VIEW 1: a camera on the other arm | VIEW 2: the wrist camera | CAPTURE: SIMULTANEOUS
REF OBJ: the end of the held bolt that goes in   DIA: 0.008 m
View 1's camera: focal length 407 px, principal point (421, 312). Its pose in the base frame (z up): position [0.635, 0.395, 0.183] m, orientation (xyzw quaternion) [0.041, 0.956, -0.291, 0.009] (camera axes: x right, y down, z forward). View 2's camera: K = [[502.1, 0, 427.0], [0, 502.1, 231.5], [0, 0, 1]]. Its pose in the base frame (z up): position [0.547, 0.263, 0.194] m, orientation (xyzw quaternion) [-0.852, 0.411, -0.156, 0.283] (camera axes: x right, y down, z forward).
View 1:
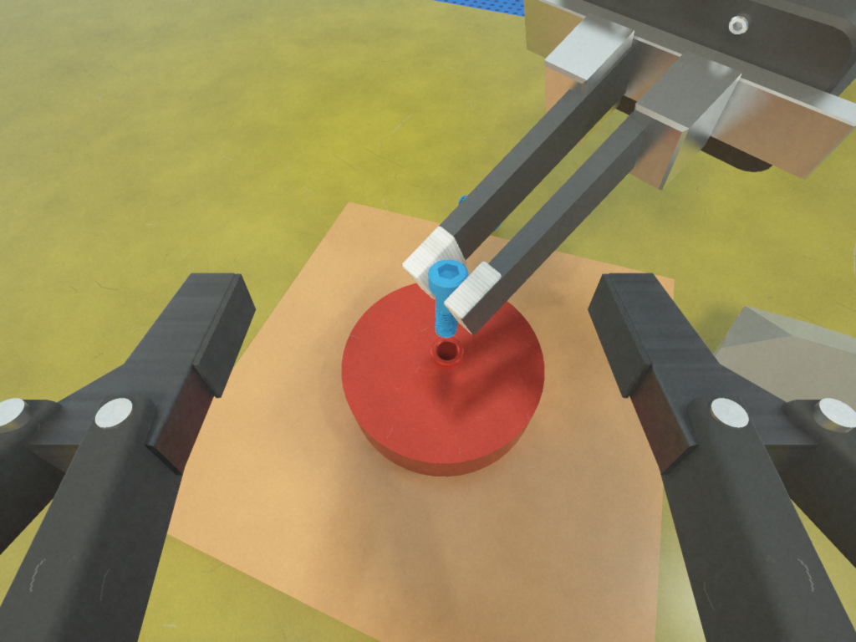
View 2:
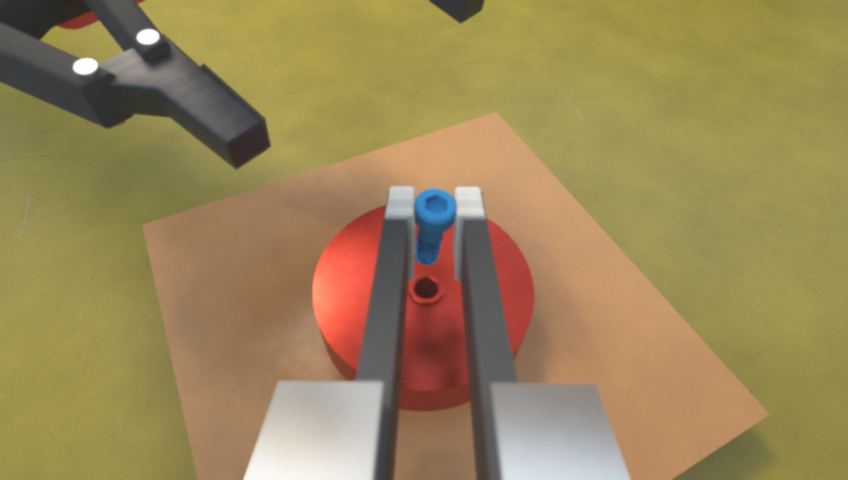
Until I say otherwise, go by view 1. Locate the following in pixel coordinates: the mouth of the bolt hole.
(447, 350)
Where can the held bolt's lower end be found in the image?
(446, 329)
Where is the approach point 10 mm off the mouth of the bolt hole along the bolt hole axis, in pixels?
(447, 337)
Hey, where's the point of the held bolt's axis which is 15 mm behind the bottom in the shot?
(447, 302)
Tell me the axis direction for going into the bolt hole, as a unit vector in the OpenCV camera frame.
[0.04, 0.56, 0.83]
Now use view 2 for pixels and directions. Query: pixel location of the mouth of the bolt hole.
(426, 287)
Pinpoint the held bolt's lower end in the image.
(426, 255)
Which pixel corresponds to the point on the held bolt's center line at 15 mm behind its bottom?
(430, 231)
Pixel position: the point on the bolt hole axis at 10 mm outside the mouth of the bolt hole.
(427, 272)
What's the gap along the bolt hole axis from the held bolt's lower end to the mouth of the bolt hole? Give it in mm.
17.8 mm
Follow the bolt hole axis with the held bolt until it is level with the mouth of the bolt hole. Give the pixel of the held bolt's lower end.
(424, 283)
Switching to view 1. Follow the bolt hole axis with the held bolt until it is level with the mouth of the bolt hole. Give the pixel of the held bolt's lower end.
(445, 353)
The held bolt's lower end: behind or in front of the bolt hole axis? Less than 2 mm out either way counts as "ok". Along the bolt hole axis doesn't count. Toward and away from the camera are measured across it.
ok
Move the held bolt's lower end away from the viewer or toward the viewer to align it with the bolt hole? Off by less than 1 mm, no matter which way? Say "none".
away
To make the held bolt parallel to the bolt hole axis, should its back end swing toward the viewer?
yes
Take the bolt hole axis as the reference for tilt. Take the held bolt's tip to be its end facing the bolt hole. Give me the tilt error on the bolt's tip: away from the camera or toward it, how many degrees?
Toward the camera, 6°
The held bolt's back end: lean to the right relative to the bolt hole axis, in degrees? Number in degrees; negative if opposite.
+1
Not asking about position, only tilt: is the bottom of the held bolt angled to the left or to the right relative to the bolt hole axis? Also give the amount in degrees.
left, 1 degree
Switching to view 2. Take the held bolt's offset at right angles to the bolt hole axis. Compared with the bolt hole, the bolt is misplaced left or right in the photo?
Left
